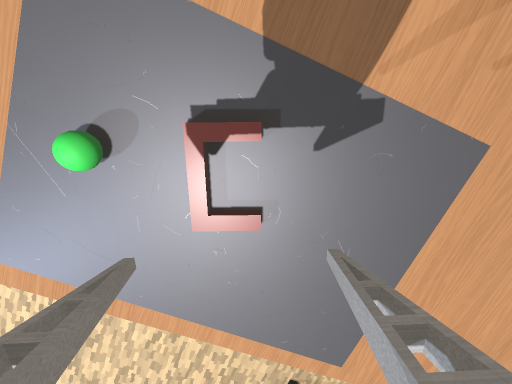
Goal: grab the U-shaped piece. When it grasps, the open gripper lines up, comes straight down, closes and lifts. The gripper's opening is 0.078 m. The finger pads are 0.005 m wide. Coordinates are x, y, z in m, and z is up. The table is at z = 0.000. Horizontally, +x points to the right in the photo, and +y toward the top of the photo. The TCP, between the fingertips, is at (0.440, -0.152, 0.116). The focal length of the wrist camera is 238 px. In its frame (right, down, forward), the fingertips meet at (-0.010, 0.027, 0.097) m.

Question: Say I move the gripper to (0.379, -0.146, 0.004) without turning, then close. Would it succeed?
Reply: Yes.

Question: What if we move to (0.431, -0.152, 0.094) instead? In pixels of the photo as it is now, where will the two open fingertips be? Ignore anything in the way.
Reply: (136, 237) and (294, 230)

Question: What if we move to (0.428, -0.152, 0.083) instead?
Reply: (142, 227) and (286, 221)

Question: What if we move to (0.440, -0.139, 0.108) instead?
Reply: (140, 226) and (323, 218)

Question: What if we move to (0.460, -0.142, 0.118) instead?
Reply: (180, 243) and (379, 234)
